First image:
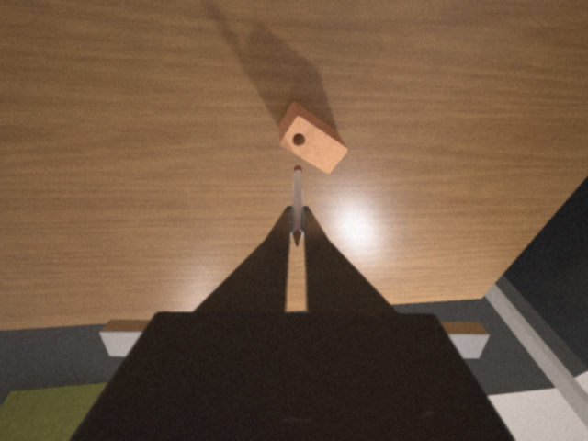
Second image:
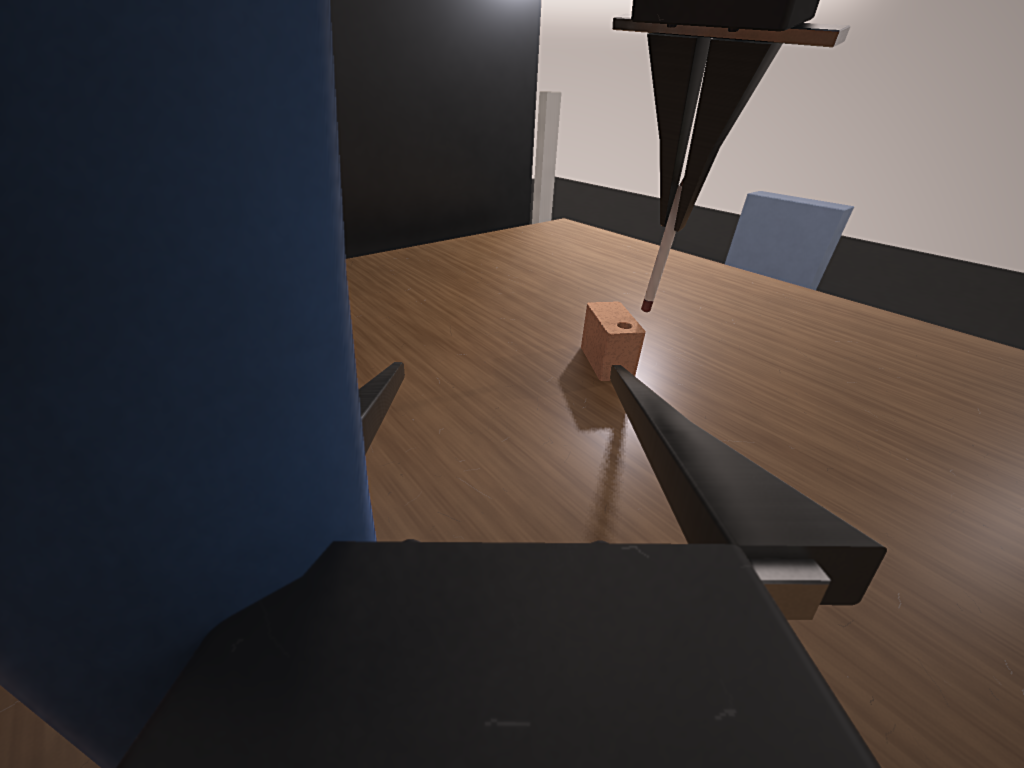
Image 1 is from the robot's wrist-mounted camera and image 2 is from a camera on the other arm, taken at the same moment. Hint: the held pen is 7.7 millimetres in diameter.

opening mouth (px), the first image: (298, 139)
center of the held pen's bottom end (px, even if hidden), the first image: (298, 168)
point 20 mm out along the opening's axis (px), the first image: (301, 149)
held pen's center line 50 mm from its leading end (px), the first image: (297, 196)
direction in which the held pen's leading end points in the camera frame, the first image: [0.00, -0.60, 0.80]
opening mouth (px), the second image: (624, 325)
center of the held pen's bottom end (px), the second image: (645, 310)
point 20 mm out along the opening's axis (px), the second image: (629, 301)
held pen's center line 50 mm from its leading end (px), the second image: (664, 251)
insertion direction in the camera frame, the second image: [-0.03, 0.82, 0.57]
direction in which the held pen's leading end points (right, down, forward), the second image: [-0.07, 0.76, 0.64]
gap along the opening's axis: 0.0057 m
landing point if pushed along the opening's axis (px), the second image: (644, 317)
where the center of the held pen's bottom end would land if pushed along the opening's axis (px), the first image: (297, 165)
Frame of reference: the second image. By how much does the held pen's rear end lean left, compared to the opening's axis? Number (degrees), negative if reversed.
-4
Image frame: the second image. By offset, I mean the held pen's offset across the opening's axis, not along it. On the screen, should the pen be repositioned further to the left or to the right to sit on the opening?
It should be repositioned further to the left.
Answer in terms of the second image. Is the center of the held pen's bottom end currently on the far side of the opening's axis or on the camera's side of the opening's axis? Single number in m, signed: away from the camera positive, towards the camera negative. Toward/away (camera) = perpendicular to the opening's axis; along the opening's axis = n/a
0.0217
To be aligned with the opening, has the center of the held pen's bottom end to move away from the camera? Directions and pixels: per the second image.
no
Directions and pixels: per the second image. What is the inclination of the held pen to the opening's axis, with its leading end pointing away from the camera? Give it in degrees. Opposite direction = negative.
5
